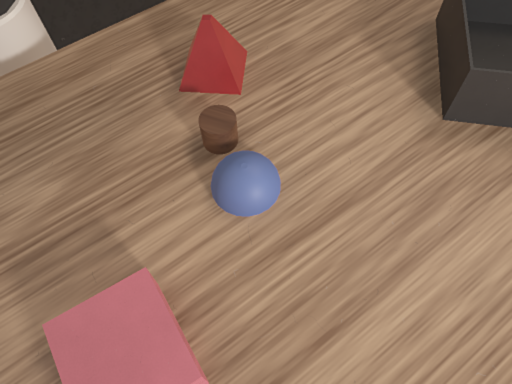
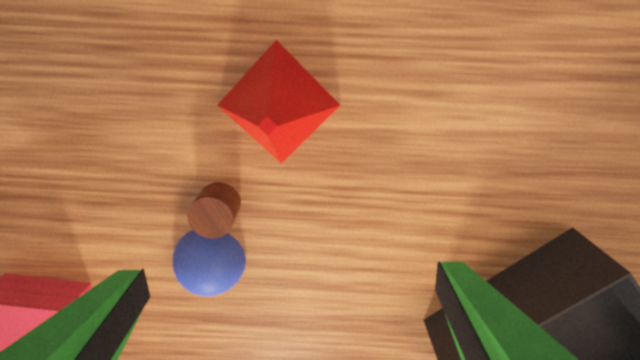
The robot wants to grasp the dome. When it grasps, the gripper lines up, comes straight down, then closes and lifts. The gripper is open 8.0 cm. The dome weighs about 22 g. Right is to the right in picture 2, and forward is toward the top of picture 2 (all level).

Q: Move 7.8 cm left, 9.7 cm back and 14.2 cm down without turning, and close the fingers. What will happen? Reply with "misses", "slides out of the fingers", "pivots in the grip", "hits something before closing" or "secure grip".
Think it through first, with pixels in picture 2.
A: Open fingertips: (145, 273) and (256, 270)
Their height above the table: 0.6 cm
Way in: clear.
The fingers overlap it by 2.0 cm from their tips.
Width at the pads: 4.9 cm
Once gripped, the pads press on it about 15° from head-on.
Weight: about 22 g
Center of mass: (206, 266), 0.7 cm horizontally from the middle of where it's gripped
The pads can hold that.
Answer: secure grip

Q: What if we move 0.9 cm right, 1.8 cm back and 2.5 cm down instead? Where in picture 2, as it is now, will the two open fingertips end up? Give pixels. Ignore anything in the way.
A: (211, 280) and (436, 275)

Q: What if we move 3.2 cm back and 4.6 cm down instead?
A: (206, 279) and (396, 274)
